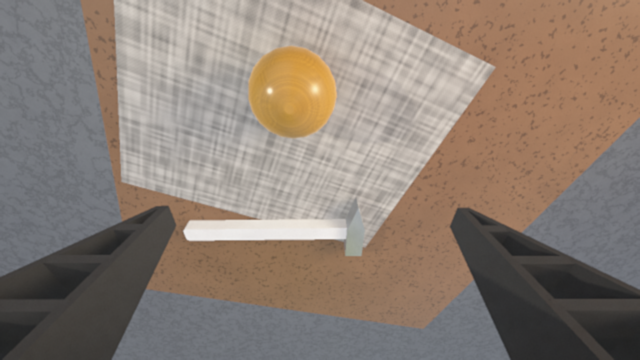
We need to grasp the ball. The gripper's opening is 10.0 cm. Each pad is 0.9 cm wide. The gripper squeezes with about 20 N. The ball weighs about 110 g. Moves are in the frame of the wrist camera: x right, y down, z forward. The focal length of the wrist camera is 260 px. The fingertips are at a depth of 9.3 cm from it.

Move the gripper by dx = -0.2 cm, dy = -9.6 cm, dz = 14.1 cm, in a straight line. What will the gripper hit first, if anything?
The ball

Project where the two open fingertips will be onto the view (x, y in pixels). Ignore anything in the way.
[259, 86] and [371, 88]

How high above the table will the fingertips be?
1.3 cm

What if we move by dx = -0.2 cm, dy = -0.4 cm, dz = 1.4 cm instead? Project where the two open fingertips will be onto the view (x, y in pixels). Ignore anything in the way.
[188, 200] and [431, 201]

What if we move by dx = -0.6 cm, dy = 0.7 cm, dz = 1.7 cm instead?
[182, 226] and [420, 227]

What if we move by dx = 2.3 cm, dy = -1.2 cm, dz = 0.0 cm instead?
[236, 181] and [516, 183]

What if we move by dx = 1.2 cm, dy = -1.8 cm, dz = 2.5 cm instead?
[231, 167] and [452, 169]

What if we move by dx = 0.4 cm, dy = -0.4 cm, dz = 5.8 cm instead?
[236, 194] and [408, 195]

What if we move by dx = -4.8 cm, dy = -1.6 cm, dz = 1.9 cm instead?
[84, 171] and [319, 173]

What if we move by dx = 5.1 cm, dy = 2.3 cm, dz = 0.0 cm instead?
[318, 280] and [596, 281]

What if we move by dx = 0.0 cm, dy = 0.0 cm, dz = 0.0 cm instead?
[172, 215] and [452, 217]
